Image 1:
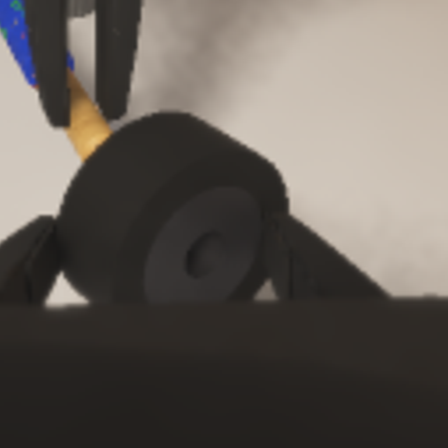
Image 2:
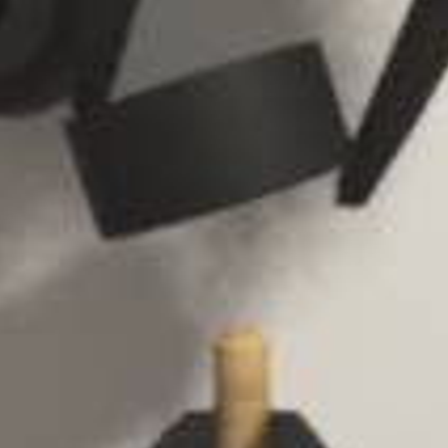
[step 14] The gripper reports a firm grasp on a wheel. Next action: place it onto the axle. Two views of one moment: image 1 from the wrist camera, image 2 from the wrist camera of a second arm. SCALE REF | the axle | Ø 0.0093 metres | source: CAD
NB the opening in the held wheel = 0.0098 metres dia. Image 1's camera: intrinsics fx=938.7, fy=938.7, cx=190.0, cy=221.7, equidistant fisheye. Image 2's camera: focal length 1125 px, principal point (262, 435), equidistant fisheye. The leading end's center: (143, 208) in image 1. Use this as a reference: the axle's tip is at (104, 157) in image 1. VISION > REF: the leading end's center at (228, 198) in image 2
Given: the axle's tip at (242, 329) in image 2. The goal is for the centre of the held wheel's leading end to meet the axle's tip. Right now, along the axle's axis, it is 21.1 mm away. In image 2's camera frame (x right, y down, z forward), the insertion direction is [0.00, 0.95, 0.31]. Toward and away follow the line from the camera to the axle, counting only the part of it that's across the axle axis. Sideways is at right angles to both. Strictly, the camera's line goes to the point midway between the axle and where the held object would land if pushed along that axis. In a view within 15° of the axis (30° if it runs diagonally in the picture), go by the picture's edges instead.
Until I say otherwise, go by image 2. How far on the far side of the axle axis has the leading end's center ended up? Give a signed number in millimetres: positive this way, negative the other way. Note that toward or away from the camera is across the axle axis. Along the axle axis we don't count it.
1.3
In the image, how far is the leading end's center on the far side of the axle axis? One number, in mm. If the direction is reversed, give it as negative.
1.3
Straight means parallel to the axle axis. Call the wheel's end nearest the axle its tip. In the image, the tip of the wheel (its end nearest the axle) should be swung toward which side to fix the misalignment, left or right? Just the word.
left
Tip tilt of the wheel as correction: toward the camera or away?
As correction, the tip should be tilted 2° away from the camera.
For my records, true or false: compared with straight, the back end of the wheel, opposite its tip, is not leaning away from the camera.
False
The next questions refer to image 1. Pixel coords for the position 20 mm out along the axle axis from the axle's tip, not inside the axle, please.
(131, 202)
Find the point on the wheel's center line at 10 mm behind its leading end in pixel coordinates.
(174, 231)
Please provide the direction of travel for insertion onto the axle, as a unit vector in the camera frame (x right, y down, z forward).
[-0.35, -0.50, 0.79]
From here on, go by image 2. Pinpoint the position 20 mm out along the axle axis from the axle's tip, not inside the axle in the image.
(241, 205)
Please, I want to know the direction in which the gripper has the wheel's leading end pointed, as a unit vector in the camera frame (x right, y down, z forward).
[0.30, 0.91, 0.28]
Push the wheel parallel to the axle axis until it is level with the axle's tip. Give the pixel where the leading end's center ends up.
(229, 328)
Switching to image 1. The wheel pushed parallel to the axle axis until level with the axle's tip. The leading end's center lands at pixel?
(113, 161)
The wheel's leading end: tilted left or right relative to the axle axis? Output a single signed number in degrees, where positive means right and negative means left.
-15
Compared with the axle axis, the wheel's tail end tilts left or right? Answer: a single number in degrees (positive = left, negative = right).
-15
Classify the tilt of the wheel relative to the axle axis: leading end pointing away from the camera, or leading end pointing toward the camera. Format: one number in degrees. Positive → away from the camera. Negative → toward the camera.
-9
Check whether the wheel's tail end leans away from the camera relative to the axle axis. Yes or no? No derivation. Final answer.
Yes
